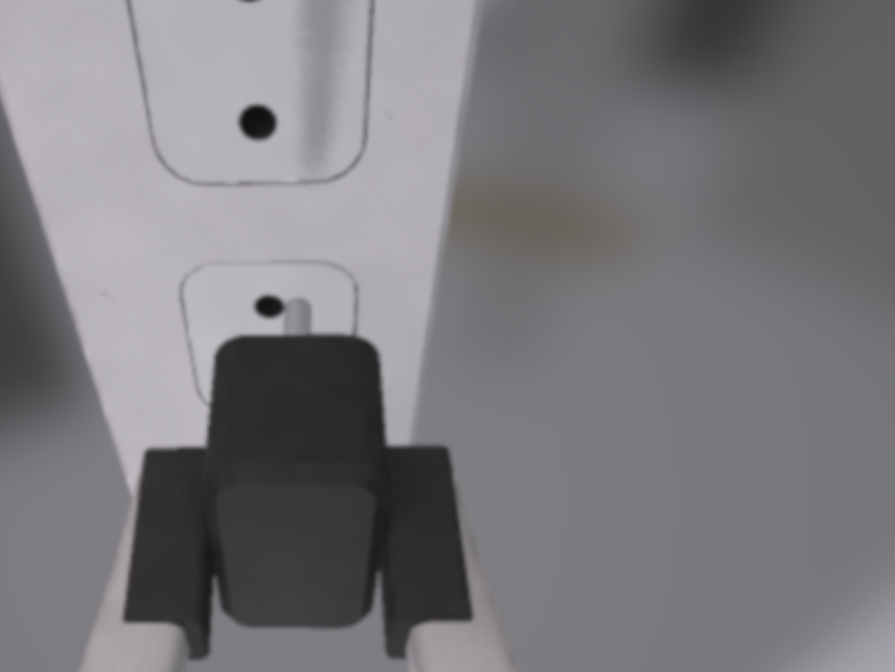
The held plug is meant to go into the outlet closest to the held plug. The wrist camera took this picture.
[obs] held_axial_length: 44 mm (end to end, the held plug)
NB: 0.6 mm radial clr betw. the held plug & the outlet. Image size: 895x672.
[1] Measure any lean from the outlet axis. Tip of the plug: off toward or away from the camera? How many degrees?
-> Away, 2°
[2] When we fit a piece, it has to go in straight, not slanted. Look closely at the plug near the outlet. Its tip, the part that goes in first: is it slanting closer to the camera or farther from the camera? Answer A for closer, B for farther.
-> B
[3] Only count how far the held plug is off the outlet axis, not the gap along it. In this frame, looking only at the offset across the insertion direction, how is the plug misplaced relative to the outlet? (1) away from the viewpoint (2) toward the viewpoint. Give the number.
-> 2
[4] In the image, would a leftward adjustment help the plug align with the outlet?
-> Yes
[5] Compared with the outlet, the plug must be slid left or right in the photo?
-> Left
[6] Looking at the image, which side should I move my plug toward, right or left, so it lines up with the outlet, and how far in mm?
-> Left, 5 mm
